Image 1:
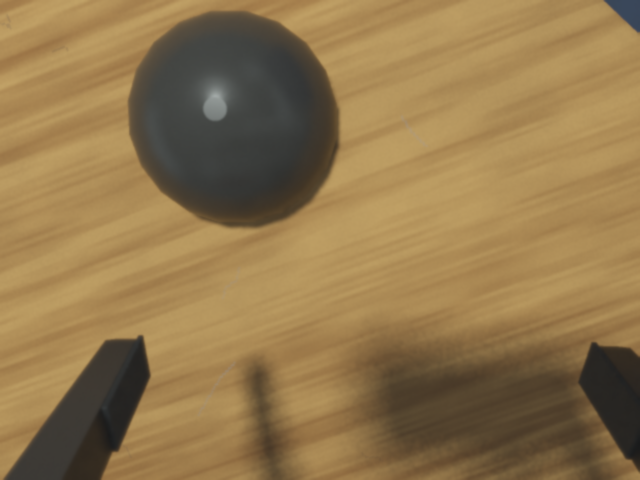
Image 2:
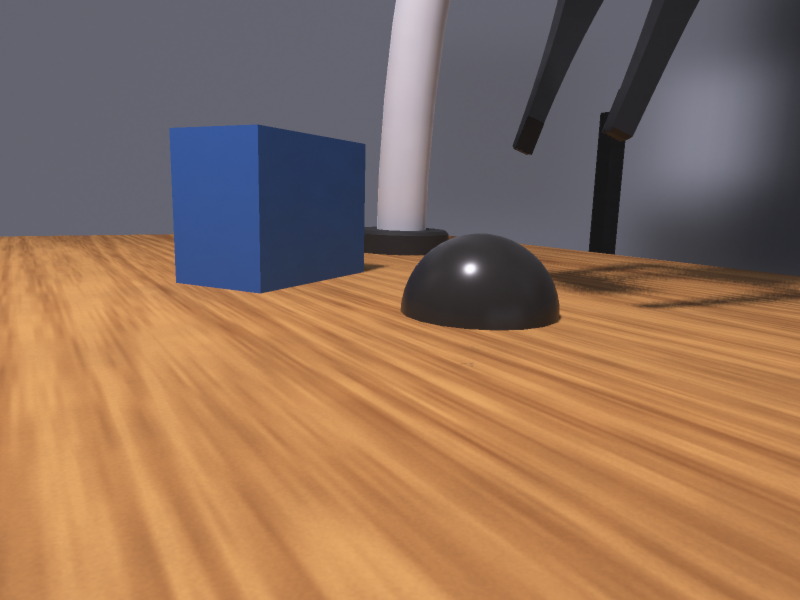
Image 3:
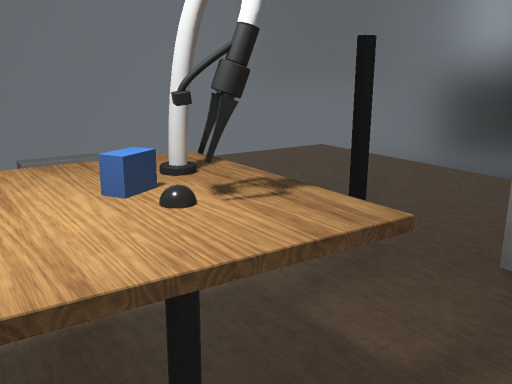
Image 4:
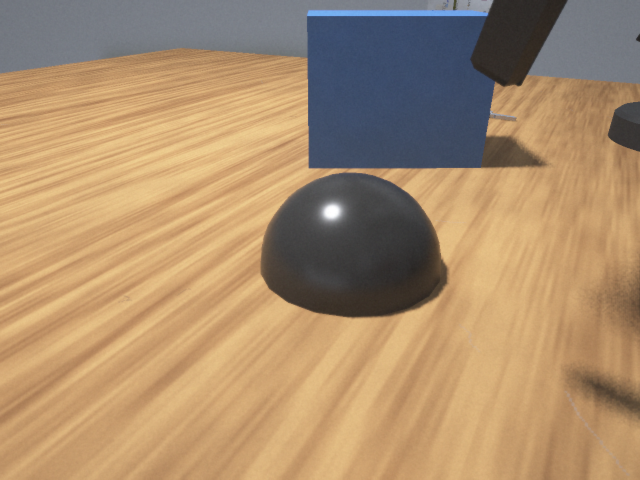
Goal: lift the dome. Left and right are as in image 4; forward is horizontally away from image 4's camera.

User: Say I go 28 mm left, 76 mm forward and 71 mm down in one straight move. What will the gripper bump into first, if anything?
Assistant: The dome
